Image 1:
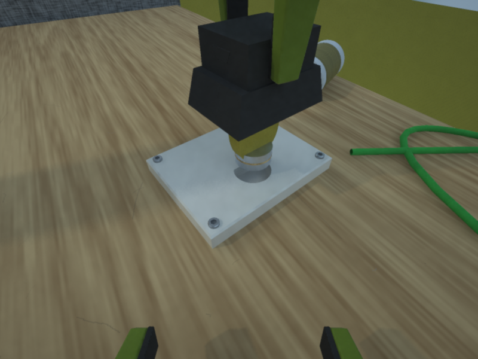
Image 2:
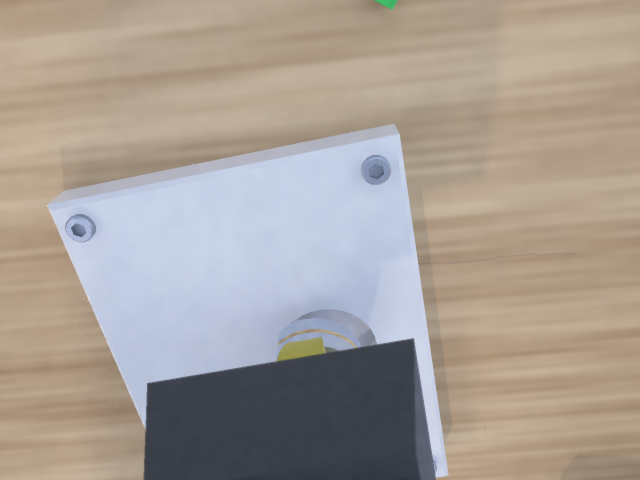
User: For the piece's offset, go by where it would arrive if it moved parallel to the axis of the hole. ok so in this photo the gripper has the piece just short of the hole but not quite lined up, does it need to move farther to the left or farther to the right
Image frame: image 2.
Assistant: farther to the right
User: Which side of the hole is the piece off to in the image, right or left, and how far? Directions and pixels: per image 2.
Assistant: Left, 2.8 mm
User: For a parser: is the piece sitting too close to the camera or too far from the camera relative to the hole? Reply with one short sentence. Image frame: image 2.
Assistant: It is too close to the camera.
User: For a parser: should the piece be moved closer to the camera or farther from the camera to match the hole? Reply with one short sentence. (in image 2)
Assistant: It should be moved farther from the camera.
